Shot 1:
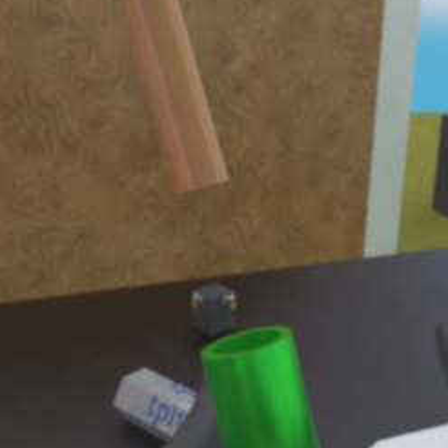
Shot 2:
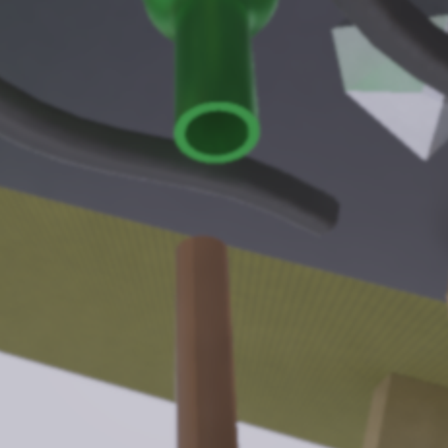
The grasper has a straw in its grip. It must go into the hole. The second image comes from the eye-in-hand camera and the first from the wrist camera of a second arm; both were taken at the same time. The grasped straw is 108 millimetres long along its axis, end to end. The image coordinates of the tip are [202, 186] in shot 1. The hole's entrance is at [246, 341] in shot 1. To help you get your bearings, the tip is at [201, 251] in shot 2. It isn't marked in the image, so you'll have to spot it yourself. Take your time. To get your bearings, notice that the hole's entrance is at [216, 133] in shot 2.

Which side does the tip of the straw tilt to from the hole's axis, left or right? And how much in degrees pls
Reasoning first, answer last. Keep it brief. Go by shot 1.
Tip at [202, 186]
20 mm back along its center line: [167, 64]
If it were straight, that would be at [172, 63]
The difference has a component of 5.1 px left
At about 6.42 px/mm, that's 5.1 / 6.42 = 0.8 mm
Its tail end leans asin(0.8 / 20) = 2° that way, so its tip points right
=> Right, 2°

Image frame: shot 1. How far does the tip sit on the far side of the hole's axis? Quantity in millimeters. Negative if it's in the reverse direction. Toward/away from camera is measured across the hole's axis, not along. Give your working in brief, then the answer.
Shot 1: tip at [202, 186], hole at [246, 341]
Shot 2: tip at [201, 251], hole at [216, 133]
Let g be the gap along the axis, d the offset away from shot 1's camera, and s the offset to the right in shot 1
s ≈ -0.9 mm
In shot 1 it looks 26.1 mm out along the axis: 0.97 g + 0.24 d = 26.1
In shot 2 it looks -3.3 mm across the axis (right is positive): 0.95 d - 0.32 s = -3.3
Solving: g = 27.8 mm, d = -3.8 mm
=> -3.8

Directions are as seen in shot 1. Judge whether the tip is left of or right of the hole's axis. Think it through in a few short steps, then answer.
Tip at [202, 186], hole at [246, 341]
Gap along the axis ≈ 27.8 mm
Pushed straight in, it lands at [242, 348]
Its miss has a component of 5.5 px left
Scale that way ≈ 5.96 px/mm
Offset = 5.5 / 5.96 = 0.9 mm
=> Left

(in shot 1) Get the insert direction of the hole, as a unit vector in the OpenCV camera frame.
[0.21, 0.97, 0.13]

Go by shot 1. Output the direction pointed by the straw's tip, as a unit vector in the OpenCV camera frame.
[0.25, 0.96, 0.14]

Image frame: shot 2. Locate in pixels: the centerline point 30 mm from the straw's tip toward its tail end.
[206, 426]

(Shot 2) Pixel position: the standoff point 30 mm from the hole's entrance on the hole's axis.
[222, 268]

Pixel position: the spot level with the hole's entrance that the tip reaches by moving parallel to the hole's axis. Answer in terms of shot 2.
[198, 126]
